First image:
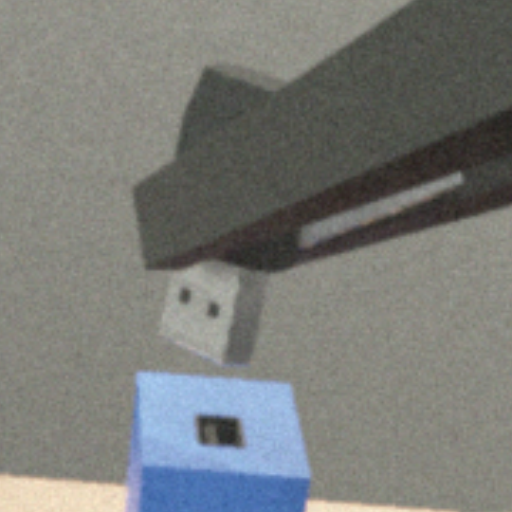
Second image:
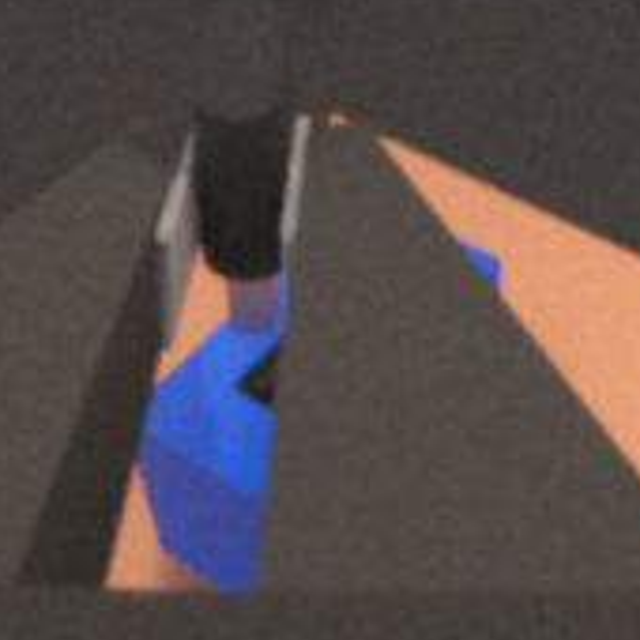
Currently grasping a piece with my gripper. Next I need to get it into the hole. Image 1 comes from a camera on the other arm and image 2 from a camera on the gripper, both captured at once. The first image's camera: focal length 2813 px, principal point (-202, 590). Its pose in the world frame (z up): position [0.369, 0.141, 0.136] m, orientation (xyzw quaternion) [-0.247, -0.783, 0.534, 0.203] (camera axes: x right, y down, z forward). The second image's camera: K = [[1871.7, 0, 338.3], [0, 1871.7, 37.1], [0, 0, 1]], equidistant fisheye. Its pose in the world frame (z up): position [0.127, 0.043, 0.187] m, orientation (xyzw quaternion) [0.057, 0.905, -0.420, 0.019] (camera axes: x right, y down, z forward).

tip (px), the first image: (204, 349)
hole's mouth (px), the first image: (219, 430)
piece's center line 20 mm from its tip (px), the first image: (239, 183)
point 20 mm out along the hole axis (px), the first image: (237, 266)
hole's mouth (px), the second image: (293, 358)
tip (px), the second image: (254, 287)
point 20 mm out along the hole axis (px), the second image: (272, 223)
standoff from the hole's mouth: 10 mm
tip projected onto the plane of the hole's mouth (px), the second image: (266, 352)
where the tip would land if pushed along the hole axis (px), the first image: (195, 431)
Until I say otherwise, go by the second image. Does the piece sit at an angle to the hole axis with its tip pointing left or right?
left
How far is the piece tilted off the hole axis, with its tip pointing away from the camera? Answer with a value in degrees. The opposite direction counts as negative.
4
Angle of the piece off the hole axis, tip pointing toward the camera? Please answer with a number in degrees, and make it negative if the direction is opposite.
-4
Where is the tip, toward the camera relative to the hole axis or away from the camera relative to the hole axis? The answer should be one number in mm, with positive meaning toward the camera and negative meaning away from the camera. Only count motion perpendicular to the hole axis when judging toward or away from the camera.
-1
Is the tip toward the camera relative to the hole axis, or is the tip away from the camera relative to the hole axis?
away
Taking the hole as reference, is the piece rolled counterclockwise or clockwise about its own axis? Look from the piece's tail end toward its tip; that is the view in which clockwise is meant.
counterclockwise
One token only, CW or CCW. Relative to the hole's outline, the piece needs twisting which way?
CW
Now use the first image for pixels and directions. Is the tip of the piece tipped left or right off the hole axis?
left
